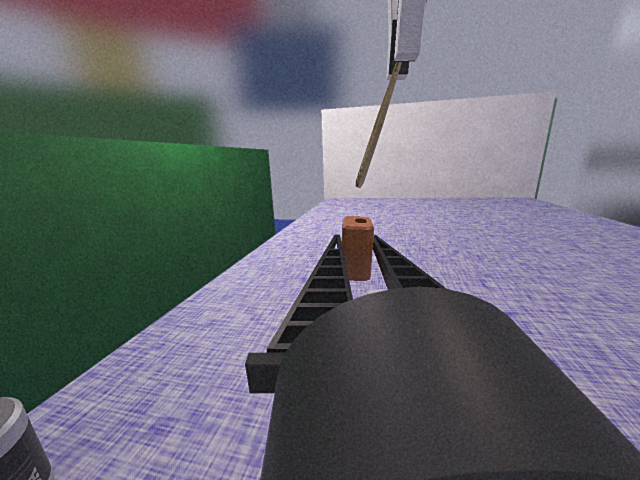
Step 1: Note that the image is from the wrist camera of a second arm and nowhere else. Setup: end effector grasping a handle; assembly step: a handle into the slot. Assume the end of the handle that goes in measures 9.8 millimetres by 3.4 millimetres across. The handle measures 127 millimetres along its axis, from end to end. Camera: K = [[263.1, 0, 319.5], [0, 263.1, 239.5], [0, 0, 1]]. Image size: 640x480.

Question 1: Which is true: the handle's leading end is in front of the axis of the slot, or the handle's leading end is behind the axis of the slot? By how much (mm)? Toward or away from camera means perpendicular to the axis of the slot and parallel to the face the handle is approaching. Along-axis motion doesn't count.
Hard to tell from this view: probably between 10.0 mm in front and 4.0 mm behind. A closer look or another angle would help.

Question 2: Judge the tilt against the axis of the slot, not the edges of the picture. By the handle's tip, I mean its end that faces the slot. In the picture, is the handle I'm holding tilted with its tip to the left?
Yes

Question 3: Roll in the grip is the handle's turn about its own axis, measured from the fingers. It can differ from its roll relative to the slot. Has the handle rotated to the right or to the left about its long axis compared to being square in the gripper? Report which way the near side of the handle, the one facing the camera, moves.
left

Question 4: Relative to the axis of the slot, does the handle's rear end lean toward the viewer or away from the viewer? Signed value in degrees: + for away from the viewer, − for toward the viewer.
+8

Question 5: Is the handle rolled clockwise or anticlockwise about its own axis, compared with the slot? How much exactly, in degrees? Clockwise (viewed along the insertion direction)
Hard to tell from this view: probably between 32° clockwise and 1° anticlockwise. A closer look or another angle would help.

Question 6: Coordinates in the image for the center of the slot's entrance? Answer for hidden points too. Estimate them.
(360, 220)

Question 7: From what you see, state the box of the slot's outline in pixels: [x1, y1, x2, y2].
[354, 218, 367, 223]

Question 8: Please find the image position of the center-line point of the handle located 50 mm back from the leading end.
(382, 112)

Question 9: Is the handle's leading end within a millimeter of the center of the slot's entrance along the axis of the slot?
no

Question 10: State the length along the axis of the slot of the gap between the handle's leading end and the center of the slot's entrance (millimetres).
23.5 mm

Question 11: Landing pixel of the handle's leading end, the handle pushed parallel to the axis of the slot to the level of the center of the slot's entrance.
(356, 221)

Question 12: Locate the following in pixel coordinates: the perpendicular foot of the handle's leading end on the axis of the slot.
(362, 187)

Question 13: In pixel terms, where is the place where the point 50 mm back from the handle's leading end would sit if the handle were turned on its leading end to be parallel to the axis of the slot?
(362, 106)

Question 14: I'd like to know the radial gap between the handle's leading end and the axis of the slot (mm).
3.9 mm
